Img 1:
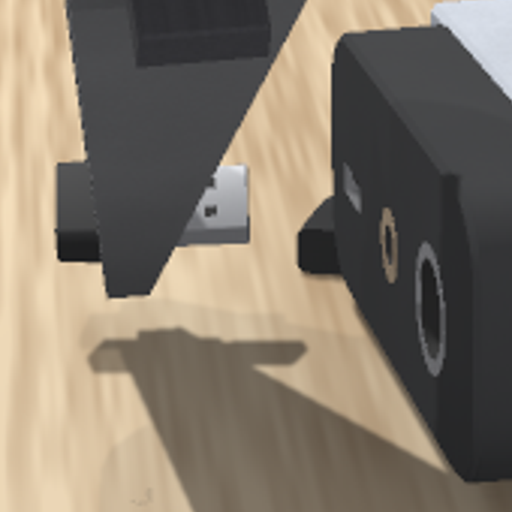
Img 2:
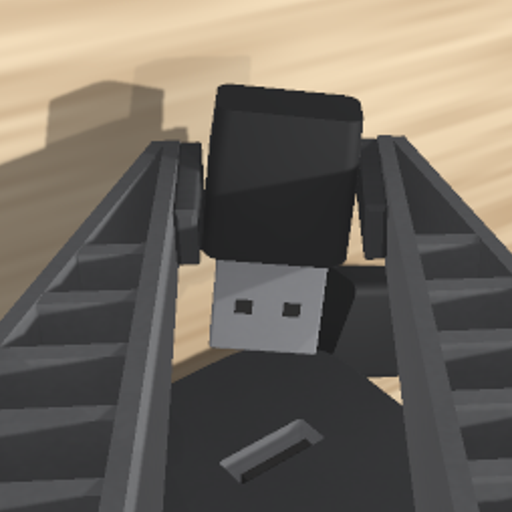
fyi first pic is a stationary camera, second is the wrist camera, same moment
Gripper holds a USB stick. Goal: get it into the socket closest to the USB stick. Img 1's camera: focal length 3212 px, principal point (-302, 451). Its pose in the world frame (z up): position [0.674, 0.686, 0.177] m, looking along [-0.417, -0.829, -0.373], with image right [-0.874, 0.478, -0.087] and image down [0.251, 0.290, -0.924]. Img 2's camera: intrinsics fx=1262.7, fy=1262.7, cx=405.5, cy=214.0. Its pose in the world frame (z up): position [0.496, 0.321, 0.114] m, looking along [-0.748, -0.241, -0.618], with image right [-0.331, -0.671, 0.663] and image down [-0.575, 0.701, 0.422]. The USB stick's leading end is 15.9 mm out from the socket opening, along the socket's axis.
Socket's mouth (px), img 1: (352, 188)
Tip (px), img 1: (248, 203)
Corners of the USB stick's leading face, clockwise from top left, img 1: (247, 163), (248, 180), (249, 244), (248, 227)
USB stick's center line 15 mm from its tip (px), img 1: (149, 208)
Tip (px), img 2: (262, 341)
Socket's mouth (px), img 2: (272, 450)
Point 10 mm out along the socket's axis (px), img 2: (269, 386)
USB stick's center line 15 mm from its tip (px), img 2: (276, 224)
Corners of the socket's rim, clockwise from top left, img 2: (218, 462), (300, 417), (324, 438), (241, 484)
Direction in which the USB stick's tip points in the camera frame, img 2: [-0.15, 0.89, 0.42]
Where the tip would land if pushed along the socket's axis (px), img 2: (266, 445)
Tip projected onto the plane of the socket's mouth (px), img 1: (352, 195)

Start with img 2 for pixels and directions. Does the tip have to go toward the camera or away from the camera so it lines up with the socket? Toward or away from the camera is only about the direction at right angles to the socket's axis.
Toward

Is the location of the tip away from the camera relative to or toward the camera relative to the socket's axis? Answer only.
Away

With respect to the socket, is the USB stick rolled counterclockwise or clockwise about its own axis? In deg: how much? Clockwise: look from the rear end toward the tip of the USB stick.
36.0° clockwise

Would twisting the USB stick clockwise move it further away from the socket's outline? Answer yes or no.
Yes

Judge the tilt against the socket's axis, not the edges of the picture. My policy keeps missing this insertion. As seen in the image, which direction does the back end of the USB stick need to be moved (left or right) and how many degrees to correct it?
Left, 7.6 degrees

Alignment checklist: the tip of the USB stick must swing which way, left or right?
right

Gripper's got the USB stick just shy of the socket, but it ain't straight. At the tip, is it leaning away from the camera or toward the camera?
Toward

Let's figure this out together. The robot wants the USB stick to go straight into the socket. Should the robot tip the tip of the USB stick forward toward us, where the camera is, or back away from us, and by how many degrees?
Back away from us, 6.6 degrees.
